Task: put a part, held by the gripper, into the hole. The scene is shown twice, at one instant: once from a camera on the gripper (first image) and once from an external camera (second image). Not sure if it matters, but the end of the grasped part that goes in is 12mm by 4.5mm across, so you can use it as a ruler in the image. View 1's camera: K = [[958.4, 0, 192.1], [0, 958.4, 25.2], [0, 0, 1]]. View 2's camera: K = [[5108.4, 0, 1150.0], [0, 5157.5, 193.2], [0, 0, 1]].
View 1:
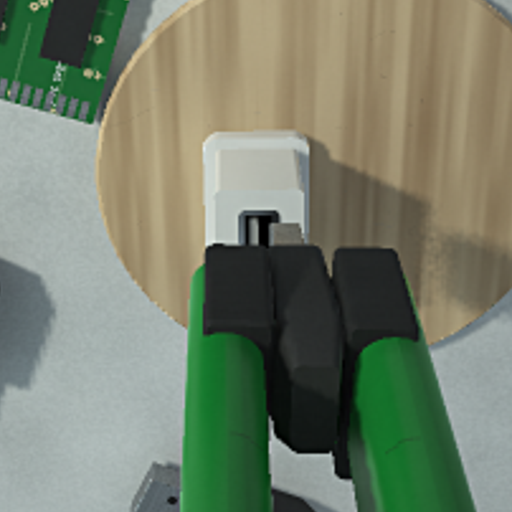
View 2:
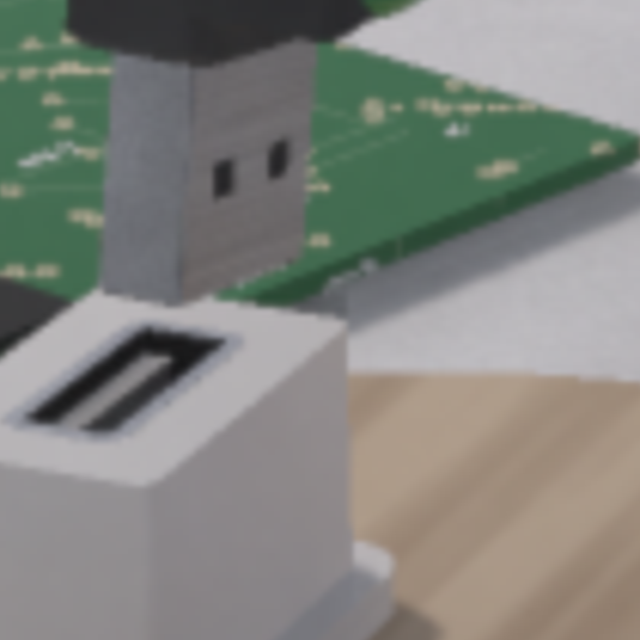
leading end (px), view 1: (283, 259)
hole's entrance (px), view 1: (259, 248)
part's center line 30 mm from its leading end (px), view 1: (306, 372)
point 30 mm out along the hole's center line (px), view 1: (268, 384)
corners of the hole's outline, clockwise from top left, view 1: (243, 214), (274, 214), (274, 280), (244, 281)
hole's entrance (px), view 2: (126, 380)
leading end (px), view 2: (202, 277)
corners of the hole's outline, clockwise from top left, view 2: (18, 421), (142, 327), (230, 341), (109, 436)
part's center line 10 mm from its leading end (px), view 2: (215, 71)
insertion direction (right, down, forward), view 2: [-0.03, 0.93, 0.36]
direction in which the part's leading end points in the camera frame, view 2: [-0.11, 0.97, 0.23]
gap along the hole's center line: 5 mm
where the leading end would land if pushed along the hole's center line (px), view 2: (206, 378)
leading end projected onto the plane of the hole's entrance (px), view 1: (281, 239)
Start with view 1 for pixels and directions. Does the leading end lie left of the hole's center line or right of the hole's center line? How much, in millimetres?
right, 4 mm
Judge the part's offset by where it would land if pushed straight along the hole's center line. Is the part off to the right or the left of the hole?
It's off to the right.
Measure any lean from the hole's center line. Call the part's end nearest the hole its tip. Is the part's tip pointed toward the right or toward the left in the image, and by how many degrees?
Toward the left, 2°
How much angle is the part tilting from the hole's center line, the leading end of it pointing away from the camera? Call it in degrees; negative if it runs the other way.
9
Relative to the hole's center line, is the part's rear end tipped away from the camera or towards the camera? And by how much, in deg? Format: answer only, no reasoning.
towards, 9°
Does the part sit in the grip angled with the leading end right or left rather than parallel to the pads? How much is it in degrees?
left, 1°
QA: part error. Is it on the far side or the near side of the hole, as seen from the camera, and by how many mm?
Near side, 1 mm
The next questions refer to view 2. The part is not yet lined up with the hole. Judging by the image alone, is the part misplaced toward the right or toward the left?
Toward the right
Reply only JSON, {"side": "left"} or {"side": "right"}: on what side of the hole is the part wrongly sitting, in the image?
{"side": "right"}
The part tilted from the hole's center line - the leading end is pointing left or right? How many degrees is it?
left, 6°
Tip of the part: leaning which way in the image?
Left
